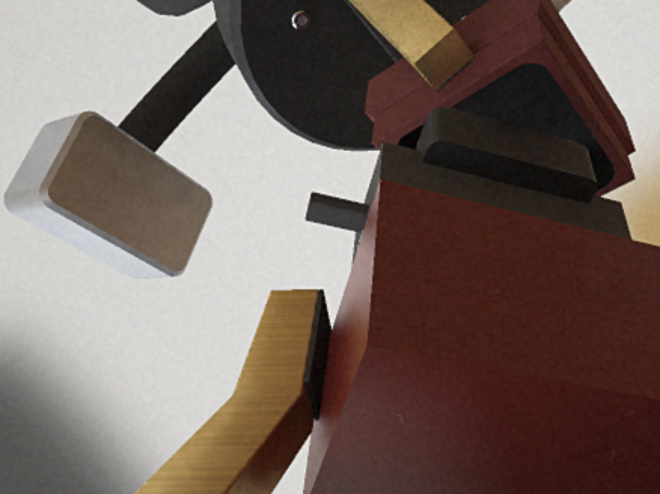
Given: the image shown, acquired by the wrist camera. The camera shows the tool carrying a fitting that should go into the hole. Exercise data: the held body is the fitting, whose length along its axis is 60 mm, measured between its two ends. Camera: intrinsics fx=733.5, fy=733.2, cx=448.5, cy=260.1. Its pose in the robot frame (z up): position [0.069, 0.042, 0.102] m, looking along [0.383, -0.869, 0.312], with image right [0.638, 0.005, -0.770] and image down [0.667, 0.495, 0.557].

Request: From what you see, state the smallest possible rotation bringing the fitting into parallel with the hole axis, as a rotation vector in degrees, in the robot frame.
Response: [0, 0, 0]
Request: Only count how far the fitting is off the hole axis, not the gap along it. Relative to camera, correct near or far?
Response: Far
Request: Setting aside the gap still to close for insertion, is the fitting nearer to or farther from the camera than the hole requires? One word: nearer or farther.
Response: nearer
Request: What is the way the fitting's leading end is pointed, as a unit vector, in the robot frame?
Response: [-0.20, -0.97, -0.15]
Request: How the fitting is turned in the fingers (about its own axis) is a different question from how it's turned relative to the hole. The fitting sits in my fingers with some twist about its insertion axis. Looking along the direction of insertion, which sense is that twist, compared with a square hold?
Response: Clockwise
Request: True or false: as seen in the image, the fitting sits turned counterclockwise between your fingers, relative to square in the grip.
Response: False
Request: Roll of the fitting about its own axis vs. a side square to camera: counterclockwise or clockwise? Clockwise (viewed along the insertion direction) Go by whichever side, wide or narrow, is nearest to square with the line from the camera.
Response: Clockwise
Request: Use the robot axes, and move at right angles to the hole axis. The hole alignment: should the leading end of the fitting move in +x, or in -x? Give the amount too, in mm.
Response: +x, 5 mm
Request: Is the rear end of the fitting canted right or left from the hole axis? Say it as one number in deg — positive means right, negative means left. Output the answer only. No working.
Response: 0
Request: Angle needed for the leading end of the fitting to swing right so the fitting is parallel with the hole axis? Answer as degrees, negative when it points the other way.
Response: 0
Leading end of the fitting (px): (484, 186)
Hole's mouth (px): (507, 162)
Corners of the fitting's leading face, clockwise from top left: (434, 103), (586, 144), (526, 254), (391, 223)
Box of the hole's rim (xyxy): [386, 53, 622, 249]
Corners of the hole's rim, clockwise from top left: (386, 145), (538, 53), (622, 178), (482, 249)
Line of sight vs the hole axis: 37 deg
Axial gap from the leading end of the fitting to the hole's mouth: 10 mm
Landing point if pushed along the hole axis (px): (482, 154)
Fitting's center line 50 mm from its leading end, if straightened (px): (500, 412)
